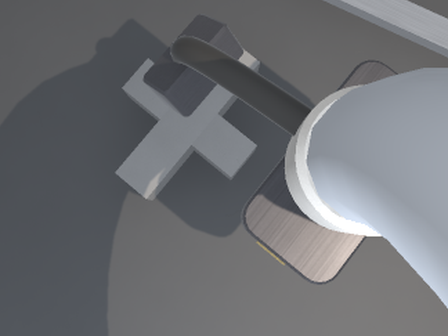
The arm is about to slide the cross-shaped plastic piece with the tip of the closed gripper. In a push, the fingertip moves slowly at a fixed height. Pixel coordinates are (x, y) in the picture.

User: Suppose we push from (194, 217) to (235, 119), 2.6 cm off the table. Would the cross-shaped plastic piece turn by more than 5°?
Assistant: Yes.
